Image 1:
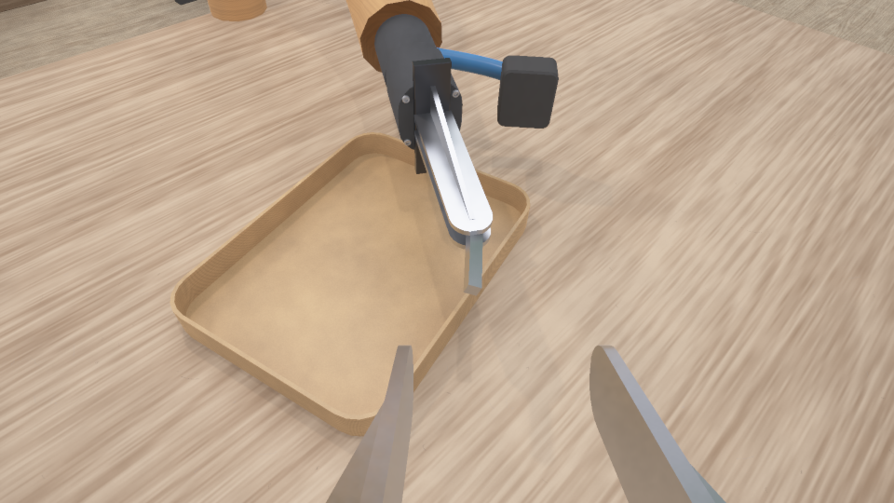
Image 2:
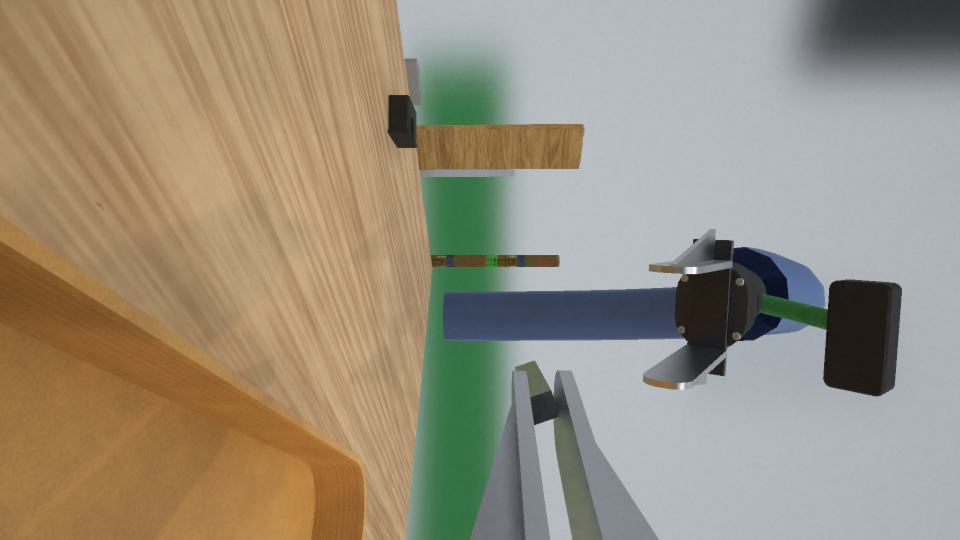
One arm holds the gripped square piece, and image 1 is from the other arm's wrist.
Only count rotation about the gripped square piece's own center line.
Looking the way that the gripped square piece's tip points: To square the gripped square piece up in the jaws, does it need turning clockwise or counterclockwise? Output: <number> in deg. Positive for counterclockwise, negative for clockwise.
-18.7
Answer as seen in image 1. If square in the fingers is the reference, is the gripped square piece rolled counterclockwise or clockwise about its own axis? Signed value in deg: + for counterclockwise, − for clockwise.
-18.7
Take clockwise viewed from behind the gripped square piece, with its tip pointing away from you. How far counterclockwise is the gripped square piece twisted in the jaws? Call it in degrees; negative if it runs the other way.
18.7
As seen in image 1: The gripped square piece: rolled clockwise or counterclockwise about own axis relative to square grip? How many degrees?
Clockwise, 18.7 degrees
